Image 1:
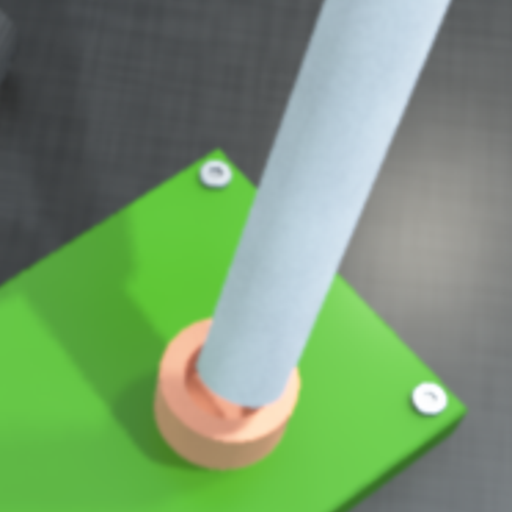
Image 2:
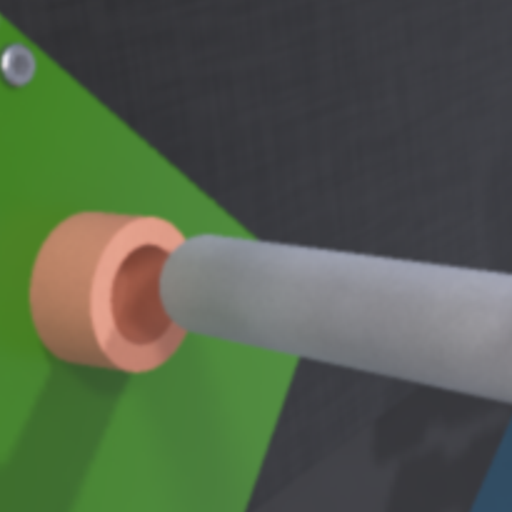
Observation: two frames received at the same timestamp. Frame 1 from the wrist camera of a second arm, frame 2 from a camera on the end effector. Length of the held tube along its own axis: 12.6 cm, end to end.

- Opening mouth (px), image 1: (229, 378)
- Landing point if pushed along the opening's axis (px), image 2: (161, 279)
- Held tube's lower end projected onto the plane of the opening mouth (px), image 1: (234, 398)
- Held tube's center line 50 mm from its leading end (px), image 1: (341, 116)
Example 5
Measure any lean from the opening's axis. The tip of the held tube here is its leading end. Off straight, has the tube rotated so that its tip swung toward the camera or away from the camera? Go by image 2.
Away from the camera
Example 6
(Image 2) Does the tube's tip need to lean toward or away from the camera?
It needs to lean toward the camera.
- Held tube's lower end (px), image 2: (205, 284)
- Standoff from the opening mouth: 8.7 mm
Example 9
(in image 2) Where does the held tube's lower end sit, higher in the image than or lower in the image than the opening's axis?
Higher
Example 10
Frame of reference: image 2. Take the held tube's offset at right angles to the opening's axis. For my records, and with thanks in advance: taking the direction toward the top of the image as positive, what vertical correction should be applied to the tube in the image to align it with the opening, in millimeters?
-2.7 mm
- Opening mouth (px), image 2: (146, 294)
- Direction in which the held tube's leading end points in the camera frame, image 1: [-0.20, 0.70, 0.69]
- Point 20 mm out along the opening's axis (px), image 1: (245, 319)
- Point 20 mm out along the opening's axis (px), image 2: (251, 307)
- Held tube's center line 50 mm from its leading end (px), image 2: (395, 318)
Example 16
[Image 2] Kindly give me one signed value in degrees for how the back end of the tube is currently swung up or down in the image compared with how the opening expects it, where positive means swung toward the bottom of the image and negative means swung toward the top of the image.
+1.9°
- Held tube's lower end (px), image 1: (241, 374)
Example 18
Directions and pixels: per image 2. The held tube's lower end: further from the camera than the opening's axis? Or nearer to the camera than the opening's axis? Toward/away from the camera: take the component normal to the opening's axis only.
Further
